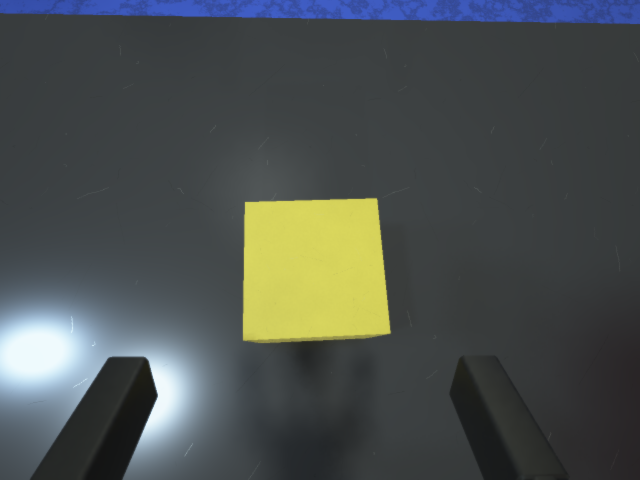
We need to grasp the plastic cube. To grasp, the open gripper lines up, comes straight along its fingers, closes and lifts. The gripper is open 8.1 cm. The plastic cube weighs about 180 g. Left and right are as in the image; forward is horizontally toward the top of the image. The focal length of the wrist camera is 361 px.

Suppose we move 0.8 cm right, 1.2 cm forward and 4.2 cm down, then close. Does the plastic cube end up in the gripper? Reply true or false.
false

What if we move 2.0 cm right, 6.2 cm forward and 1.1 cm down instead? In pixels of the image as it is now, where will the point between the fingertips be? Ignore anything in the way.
(365, 185)

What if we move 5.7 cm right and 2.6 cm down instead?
(470, 370)

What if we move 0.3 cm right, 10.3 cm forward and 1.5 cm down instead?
(315, 95)

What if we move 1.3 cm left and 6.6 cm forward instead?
(267, 157)
